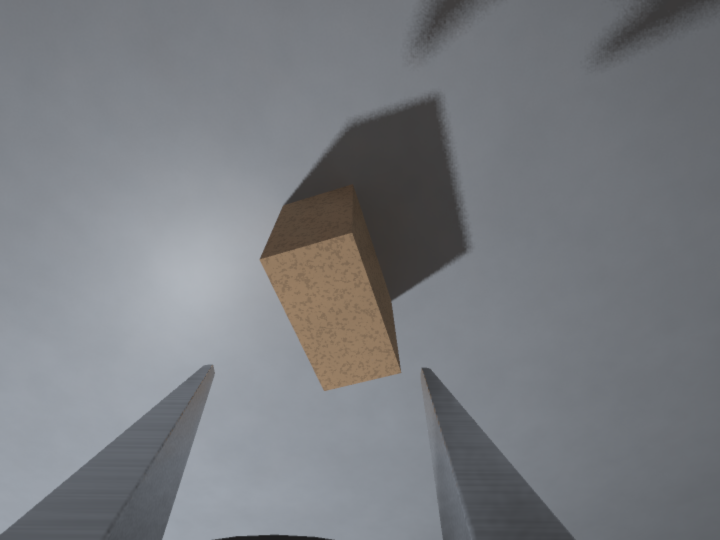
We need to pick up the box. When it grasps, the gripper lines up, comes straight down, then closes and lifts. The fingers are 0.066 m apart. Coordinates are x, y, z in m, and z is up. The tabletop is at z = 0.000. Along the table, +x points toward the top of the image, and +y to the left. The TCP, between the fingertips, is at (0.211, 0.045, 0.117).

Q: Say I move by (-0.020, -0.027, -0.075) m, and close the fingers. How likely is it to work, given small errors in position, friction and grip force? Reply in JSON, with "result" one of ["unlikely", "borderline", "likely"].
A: {"result": "unlikely"}

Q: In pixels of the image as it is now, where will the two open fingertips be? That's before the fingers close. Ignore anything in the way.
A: (319, 293) and (450, 295)

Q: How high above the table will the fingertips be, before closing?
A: 0.042 m

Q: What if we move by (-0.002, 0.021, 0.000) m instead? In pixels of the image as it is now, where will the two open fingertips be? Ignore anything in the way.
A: (150, 375) and (356, 377)

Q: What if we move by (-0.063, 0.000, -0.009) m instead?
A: (247, 466) and (406, 468)

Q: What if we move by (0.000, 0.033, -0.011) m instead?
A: (126, 346) and (320, 349)

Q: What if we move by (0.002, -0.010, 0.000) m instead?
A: (244, 363) and (452, 366)
